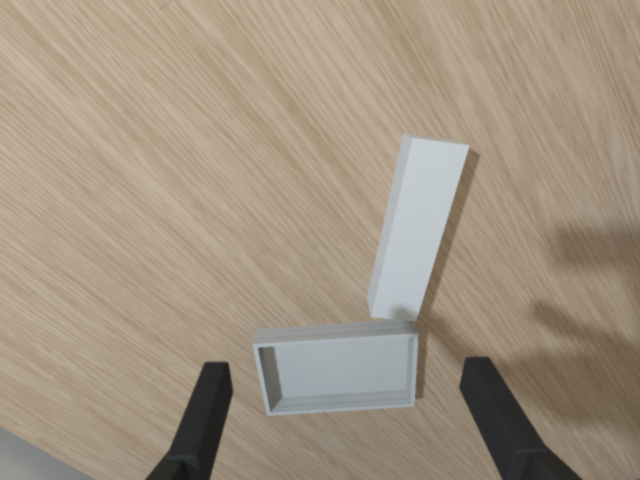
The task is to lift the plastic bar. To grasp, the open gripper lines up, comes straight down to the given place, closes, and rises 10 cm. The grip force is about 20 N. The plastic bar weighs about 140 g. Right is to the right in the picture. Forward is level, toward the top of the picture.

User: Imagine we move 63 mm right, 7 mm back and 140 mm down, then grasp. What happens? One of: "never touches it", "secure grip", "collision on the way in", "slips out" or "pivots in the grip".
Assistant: secure grip

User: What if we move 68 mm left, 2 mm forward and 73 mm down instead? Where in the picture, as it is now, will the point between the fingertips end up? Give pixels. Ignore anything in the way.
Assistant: [218, 275]

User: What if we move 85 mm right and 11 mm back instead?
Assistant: [557, 392]

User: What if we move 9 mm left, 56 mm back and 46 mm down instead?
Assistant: [321, 384]

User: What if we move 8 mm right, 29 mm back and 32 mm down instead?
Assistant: [354, 367]
